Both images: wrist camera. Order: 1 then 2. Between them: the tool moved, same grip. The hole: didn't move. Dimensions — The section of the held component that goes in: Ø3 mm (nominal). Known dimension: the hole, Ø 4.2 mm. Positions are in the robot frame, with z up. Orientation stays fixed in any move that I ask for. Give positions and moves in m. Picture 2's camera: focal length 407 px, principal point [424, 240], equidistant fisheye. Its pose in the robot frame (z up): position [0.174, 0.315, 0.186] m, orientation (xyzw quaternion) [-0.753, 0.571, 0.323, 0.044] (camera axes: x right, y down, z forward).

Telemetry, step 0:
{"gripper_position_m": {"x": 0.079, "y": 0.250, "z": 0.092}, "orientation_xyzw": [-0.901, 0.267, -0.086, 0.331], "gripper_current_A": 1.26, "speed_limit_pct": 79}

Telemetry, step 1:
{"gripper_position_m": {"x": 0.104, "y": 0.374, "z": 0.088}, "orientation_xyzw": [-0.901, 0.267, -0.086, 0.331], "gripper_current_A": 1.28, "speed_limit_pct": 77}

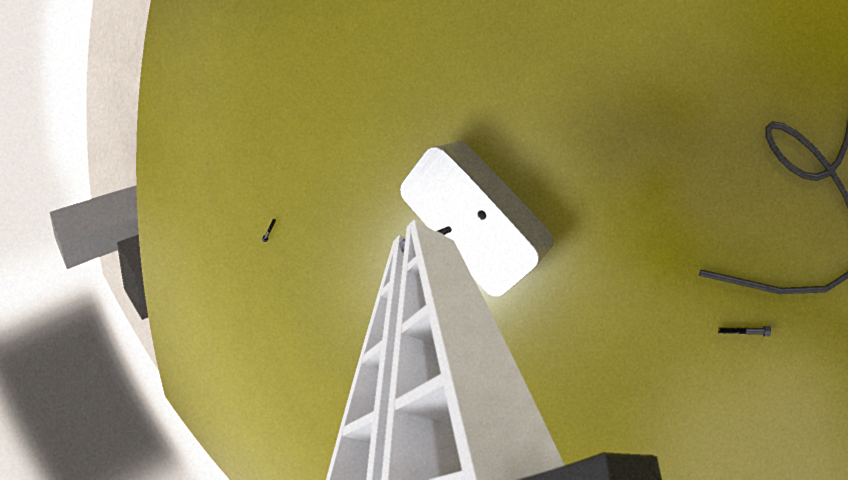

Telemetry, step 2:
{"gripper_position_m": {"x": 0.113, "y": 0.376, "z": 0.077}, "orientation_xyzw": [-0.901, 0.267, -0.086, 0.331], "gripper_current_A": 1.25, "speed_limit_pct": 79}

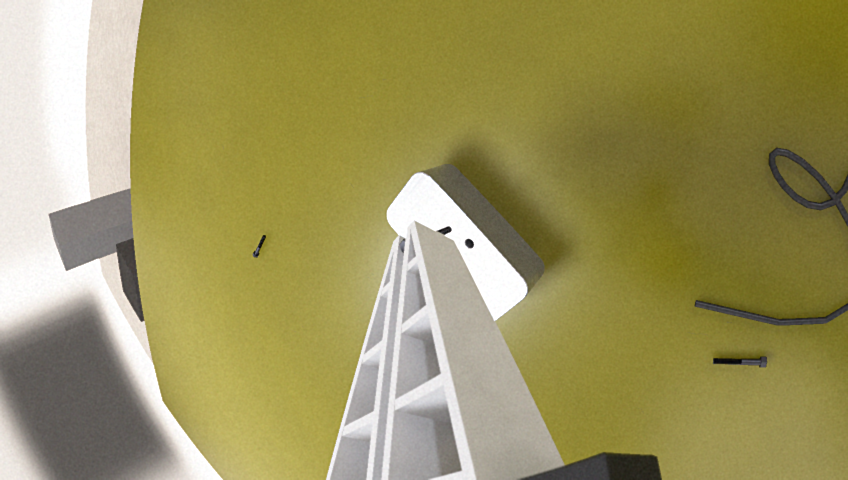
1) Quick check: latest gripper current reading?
1.25 A
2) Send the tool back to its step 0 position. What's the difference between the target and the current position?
{"x": -0.034, "y": -0.126, "z": 0.015}
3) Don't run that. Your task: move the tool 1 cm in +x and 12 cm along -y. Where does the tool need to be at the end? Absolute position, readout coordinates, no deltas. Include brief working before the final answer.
Now at {"x": 0.113, "y": 0.376, "z": 0.077}
Move by {"x": 0.010, "y": -0.120, "z": 0.000}
x: 0.113 + 0.010 = 0.123
y: 0.376 - 0.120 = 0.256
z: 0.077 + 0.000 = 0.077
Final answer: {"x": 0.123, "y": 0.256, "z": 0.077}
